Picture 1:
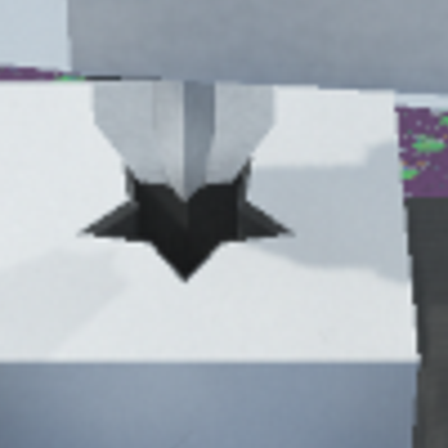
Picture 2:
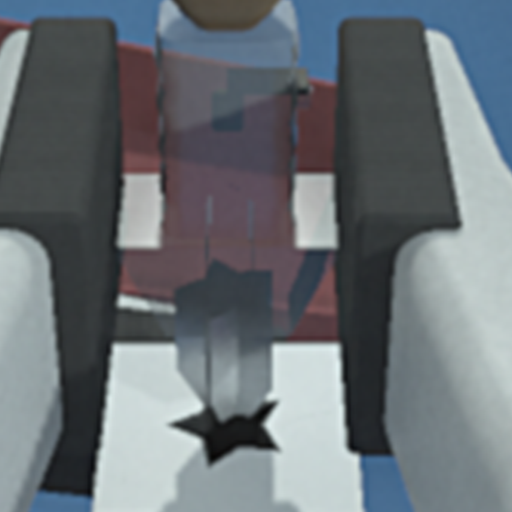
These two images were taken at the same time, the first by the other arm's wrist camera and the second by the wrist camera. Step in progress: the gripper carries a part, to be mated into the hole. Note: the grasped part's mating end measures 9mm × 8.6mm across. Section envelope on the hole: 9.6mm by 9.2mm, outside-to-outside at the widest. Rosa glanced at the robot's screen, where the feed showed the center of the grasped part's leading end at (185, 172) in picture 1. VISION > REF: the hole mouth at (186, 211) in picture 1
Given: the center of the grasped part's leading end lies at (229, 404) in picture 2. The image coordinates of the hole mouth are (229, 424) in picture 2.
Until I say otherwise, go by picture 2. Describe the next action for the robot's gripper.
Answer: It's lined up and straight, so slide it straight in.

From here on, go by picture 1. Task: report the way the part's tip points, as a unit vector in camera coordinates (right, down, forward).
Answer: [0.00, 0.72, 0.69]

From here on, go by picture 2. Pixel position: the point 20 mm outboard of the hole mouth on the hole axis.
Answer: (228, 250)

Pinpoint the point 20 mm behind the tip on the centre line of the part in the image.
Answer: (228, 226)

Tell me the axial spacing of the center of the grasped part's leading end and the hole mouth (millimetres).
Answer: 2.6

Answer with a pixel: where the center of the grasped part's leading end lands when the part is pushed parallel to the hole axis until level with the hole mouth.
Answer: (229, 424)

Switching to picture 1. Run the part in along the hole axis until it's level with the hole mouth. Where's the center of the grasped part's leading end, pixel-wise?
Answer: (186, 211)

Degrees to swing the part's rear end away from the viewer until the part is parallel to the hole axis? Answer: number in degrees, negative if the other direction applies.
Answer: 0
